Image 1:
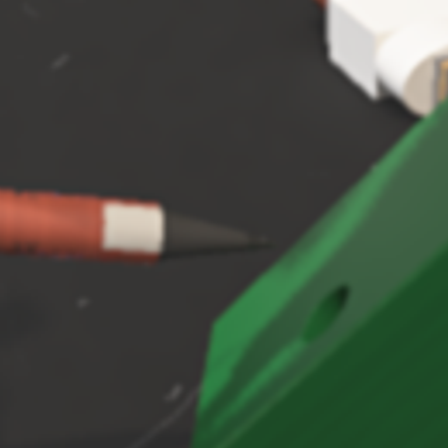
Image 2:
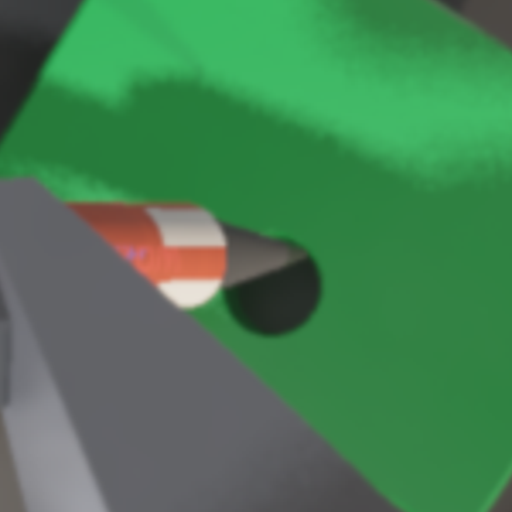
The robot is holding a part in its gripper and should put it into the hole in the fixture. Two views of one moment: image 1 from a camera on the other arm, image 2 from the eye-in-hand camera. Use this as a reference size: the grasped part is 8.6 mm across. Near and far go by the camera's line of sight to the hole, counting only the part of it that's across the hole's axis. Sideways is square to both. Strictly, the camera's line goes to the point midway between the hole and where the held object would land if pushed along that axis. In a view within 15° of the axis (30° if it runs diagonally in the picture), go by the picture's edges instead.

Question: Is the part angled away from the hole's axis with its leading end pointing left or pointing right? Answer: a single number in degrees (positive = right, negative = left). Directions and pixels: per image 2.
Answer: +32
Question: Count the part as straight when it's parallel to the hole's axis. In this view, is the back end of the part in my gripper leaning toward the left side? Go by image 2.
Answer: Yes
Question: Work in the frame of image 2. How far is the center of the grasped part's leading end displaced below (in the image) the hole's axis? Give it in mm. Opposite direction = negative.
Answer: -2.7
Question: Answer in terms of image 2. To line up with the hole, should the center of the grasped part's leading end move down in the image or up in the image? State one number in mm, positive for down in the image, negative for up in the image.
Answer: +2.7
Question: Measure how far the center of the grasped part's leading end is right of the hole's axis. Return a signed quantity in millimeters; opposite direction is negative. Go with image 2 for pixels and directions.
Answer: +3.7
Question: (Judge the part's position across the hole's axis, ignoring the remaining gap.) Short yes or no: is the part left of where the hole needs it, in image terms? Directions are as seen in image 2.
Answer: No
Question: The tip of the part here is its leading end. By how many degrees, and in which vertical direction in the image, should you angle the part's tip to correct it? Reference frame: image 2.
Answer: 3° down
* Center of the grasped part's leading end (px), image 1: (274, 244)
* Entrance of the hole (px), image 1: (324, 313)
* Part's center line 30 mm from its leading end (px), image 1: (74, 228)
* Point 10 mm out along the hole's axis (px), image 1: (274, 273)
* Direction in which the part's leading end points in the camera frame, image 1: [0.95, 0.02, 0.31]
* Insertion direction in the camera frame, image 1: [0.77, 0.54, 0.34]
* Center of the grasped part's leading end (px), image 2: (304, 252)
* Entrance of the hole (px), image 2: (270, 284)
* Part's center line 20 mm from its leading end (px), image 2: (173, 254)
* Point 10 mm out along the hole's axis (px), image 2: (266, 281)
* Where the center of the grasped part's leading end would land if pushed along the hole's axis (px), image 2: (307, 258)
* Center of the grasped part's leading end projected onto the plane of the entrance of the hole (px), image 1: (333, 291)
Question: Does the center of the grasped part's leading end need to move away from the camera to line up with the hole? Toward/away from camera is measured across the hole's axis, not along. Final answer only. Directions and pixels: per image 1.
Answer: No
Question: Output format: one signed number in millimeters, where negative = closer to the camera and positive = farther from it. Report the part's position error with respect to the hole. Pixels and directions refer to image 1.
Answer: 3.1
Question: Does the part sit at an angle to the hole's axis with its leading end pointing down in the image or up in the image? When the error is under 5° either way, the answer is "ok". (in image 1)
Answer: Up
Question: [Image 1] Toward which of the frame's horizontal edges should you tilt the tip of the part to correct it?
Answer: Toward the bottom edge
